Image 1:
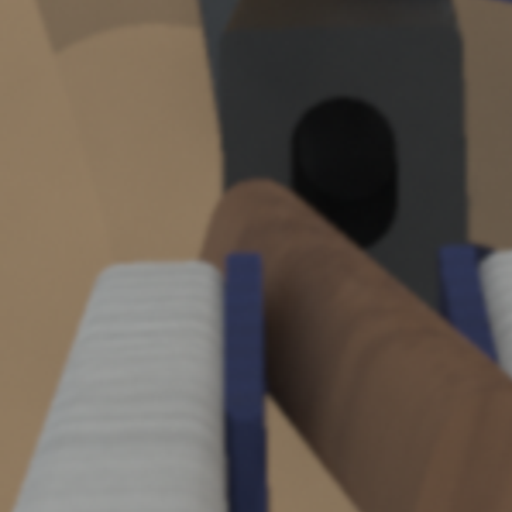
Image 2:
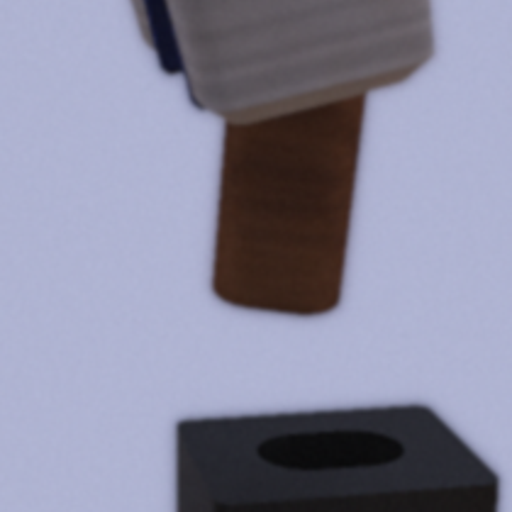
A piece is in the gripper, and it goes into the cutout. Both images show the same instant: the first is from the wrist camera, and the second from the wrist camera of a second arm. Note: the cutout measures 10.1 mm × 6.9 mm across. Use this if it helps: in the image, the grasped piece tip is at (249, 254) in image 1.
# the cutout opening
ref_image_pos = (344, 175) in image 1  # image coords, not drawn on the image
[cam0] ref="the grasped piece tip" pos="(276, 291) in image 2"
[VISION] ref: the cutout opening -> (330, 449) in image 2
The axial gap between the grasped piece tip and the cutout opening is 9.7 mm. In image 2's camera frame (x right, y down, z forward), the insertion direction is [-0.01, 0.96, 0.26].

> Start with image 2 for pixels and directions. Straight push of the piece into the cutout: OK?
Not yet. Tilt the piece's back end 5 degrees left and 15 degrees away from the camera, pivoting on its tip. Twist it 19 degrees counterclockwise, as seen from its back end. Shift the piece 4 mm right and 5 mm toward the camera. Then slide it straight in.

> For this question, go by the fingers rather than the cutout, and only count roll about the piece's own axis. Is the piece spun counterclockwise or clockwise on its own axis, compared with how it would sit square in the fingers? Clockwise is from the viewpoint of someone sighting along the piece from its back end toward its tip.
clockwise

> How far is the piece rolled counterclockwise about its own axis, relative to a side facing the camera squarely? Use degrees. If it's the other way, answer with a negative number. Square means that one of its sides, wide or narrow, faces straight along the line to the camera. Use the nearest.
-3
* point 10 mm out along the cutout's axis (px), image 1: (341, 210)
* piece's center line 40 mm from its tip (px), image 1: (451, 464)
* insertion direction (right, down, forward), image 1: [0.05, 0.00, 1.00]
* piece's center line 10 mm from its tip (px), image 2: (289, 160)
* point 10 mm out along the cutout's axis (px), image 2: (334, 306)
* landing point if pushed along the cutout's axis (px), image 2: (274, 424)
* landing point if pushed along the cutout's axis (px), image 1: (258, 217)
